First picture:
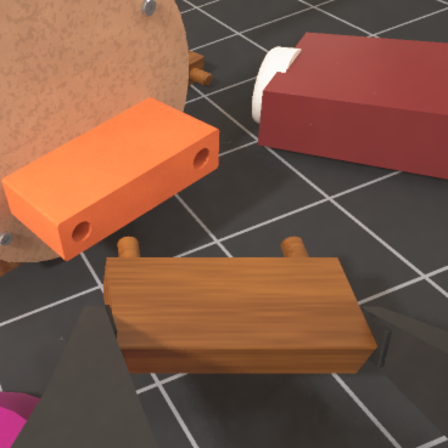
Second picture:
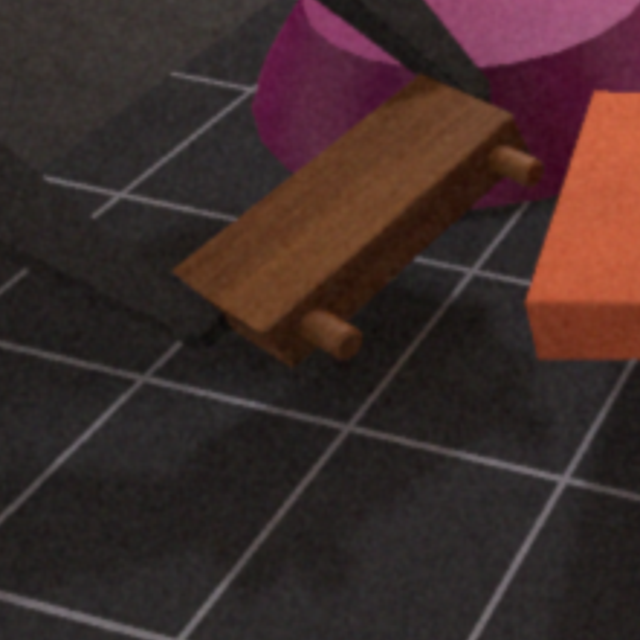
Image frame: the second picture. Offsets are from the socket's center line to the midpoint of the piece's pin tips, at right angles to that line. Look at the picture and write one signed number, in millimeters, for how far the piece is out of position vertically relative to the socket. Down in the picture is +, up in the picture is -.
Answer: +7.8 mm

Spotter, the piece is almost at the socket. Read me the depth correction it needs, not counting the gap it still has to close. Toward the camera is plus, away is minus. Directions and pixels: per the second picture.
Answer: +2.0 mm

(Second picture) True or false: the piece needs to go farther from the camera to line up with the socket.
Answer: False

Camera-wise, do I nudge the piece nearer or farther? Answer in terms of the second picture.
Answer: nearer

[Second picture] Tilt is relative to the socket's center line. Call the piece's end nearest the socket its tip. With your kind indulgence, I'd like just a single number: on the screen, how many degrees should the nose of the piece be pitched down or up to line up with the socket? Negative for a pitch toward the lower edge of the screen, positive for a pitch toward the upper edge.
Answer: +20°

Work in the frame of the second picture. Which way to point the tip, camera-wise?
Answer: Away from the camera.

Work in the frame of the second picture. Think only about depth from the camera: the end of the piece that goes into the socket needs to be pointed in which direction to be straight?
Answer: Away from the camera

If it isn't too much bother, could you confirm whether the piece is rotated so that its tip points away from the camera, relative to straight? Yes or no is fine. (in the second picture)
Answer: No
